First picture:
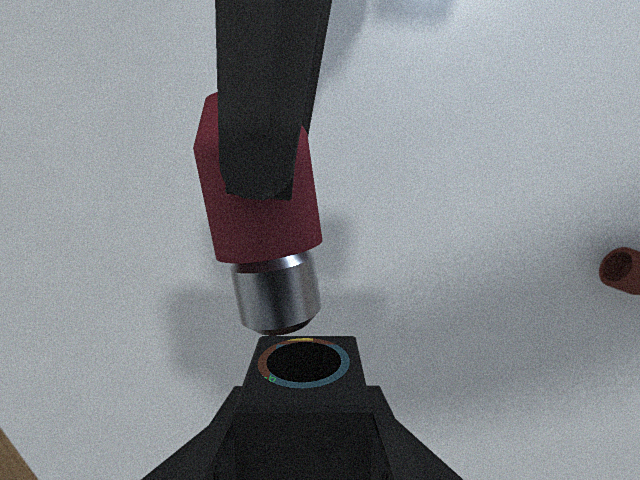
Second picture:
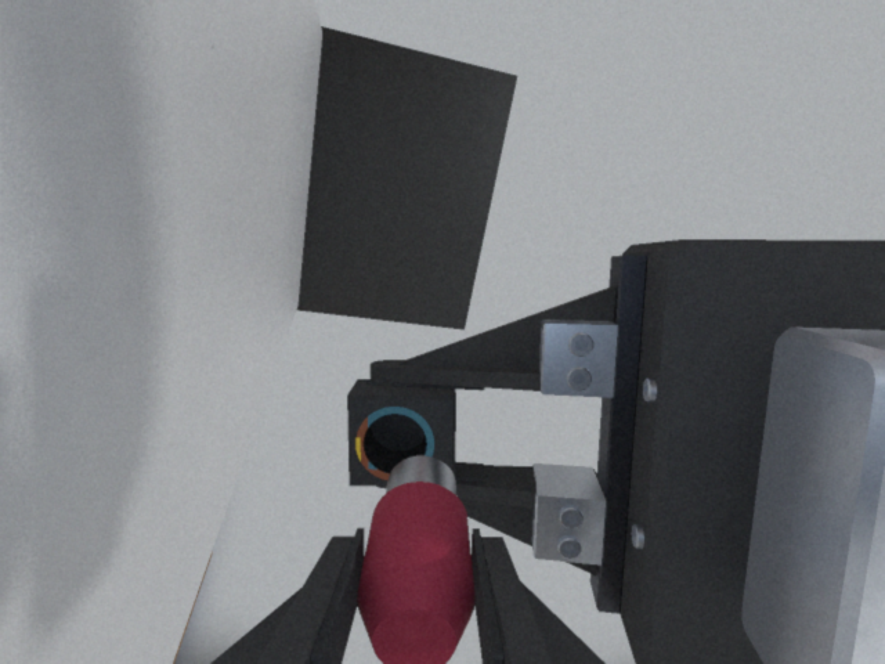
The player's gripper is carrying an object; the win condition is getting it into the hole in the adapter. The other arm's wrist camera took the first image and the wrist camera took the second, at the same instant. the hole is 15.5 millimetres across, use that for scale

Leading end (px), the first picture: (283, 322)
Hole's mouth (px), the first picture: (304, 360)
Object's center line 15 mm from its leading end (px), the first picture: (269, 242)
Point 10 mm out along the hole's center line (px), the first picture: (303, 315)
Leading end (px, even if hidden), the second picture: (422, 479)
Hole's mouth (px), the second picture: (395, 444)
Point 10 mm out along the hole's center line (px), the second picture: (391, 461)
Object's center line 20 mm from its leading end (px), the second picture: (418, 545)
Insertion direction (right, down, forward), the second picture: [-0.01, -0.16, 0.99]
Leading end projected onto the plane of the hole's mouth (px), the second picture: (423, 457)
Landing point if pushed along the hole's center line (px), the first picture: (284, 379)

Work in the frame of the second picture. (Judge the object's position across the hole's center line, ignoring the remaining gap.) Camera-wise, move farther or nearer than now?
Nearer

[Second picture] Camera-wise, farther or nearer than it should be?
Farther

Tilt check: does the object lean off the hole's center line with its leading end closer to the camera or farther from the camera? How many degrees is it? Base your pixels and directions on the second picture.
8° closer

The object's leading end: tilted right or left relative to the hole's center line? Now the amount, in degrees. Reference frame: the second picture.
1° left

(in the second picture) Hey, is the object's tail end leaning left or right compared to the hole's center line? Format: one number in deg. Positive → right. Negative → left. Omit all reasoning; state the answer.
+1

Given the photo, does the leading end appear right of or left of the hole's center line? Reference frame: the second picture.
Right

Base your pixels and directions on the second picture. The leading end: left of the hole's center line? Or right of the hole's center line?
Right

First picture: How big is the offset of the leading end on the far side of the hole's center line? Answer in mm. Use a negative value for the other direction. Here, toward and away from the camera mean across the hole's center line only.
-7

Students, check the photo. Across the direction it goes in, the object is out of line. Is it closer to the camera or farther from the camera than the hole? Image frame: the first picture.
Closer

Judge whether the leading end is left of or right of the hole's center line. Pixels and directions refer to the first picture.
Left

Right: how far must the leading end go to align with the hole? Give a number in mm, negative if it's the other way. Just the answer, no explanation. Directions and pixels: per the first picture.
+4
